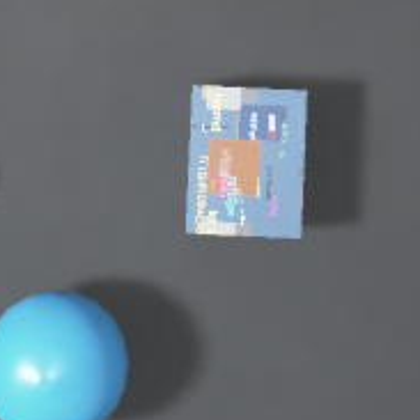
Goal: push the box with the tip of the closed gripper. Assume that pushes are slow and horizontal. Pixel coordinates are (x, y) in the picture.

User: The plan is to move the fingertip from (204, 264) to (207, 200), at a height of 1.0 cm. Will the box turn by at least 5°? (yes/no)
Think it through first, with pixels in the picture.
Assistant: In the picture, it goes mostly up.
The center of mass is at (245, 158).
The push's line passes left of the center of mass.
Pushing up, left of the center of mass, turns it clockwise.
Answer: yes
